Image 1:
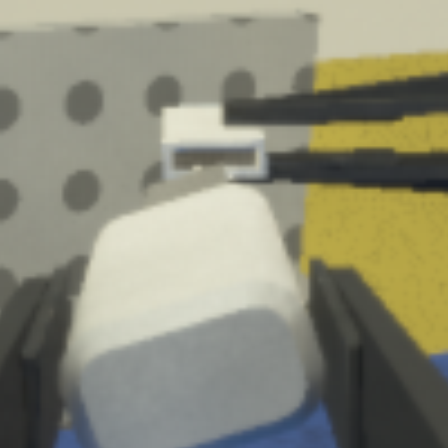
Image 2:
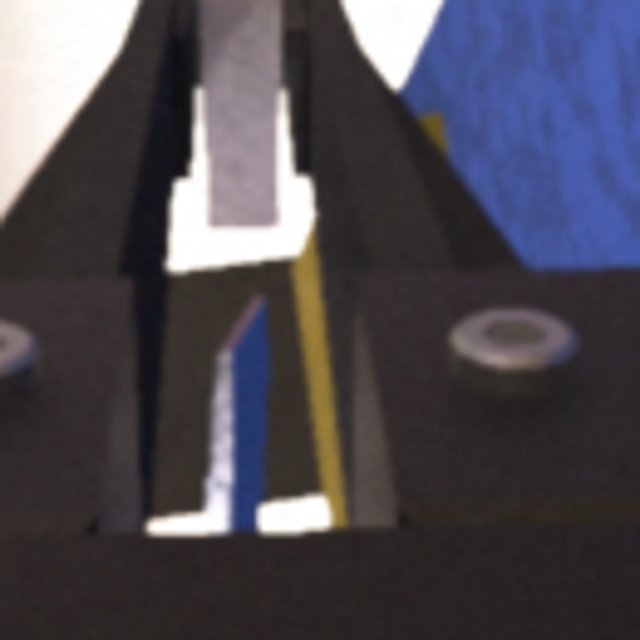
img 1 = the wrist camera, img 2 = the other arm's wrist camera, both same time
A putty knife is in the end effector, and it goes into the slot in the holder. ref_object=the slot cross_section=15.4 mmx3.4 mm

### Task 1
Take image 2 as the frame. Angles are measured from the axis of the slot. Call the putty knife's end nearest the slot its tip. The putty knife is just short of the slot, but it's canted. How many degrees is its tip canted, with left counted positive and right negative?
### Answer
-3°
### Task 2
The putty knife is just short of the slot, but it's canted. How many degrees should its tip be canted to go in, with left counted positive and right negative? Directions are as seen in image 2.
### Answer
+3°
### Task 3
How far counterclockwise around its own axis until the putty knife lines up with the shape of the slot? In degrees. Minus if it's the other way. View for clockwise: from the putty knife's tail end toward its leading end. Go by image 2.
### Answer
-16
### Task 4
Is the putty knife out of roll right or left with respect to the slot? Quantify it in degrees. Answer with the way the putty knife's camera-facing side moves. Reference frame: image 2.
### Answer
Left, 16°
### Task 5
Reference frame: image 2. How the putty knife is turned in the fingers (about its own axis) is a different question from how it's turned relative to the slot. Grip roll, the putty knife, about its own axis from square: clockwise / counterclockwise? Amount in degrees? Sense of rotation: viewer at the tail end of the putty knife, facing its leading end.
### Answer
Counterclockwise, 16°
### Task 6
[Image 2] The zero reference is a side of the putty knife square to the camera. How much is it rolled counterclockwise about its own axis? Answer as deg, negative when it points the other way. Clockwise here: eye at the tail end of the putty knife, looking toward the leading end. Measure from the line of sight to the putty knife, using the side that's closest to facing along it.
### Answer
14
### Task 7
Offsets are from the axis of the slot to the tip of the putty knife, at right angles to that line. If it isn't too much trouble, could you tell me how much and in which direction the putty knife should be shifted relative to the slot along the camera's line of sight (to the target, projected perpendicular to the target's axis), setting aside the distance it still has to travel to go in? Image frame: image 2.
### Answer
5 mm toward the camera
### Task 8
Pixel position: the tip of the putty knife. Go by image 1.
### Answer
(186, 177)
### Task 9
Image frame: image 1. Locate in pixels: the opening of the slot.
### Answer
(214, 159)
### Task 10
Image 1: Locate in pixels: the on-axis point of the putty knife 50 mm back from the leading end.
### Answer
(187, 226)
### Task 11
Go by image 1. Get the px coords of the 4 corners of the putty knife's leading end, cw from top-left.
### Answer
(148, 185), (222, 162), (224, 168), (150, 191)
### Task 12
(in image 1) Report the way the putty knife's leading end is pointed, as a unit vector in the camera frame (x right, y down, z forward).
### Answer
[-0.02, -0.19, 0.98]
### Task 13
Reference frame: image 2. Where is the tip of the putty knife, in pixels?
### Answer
(244, 322)
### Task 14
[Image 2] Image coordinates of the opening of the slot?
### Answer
(242, 193)
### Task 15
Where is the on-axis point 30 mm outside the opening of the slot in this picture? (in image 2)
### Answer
(247, 475)
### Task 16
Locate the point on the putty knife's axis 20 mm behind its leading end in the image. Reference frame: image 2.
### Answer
(236, 501)
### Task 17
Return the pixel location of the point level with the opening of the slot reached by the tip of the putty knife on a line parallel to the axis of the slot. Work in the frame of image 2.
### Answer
(241, 174)
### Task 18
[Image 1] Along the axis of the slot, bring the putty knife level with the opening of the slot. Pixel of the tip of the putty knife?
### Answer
(185, 160)
